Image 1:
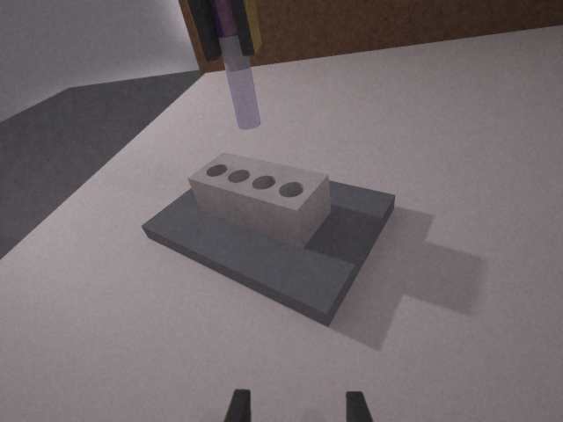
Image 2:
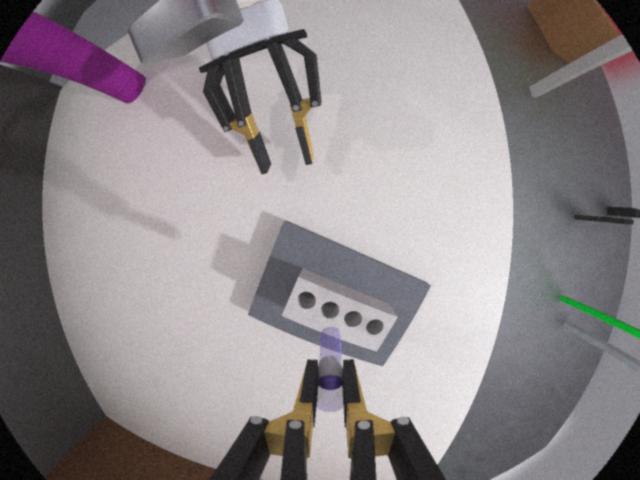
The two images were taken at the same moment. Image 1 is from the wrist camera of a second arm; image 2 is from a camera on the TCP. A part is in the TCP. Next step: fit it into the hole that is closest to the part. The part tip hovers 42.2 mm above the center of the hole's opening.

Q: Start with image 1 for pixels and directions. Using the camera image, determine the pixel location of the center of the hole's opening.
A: [263, 182]

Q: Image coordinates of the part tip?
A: [249, 126]

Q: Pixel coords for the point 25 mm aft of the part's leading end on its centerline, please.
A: [241, 83]

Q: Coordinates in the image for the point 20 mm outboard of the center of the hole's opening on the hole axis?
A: [258, 157]

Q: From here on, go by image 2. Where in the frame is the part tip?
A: [330, 333]

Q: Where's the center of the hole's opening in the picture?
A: [330, 310]

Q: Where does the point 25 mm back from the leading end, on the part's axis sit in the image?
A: [330, 355]

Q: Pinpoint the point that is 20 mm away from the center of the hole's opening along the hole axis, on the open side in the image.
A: [330, 320]

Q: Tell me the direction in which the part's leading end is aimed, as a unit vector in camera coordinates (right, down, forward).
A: [0.04, -0.21, 0.98]

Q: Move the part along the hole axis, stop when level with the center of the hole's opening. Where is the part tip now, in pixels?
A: [330, 310]

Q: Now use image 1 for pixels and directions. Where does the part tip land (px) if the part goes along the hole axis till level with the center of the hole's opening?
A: [263, 182]

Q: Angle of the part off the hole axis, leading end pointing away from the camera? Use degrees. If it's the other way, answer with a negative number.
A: -6

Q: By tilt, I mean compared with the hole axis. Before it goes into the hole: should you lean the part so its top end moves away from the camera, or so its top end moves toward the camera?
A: toward

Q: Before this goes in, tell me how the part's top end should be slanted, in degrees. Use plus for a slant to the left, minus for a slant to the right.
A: +2°

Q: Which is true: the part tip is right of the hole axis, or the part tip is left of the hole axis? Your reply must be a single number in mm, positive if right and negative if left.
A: -0.5

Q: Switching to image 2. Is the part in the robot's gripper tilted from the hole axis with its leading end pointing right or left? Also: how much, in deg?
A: 0 degrees
